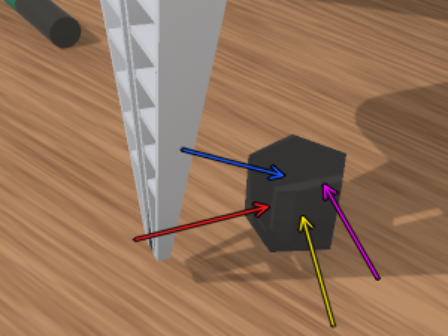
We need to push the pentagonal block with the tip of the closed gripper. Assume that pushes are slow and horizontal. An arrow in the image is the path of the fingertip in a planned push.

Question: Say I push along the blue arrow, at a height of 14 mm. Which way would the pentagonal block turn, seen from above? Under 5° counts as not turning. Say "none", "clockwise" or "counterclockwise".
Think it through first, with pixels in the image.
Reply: The push goes from [182, 149] to [282, 175].
In the image, it goes mostly right.
The center of mass is at [297, 194].
The push's line passes above the center of mass.
Pushing right, above the center of mass, turns it clockwise.
Answer: clockwise
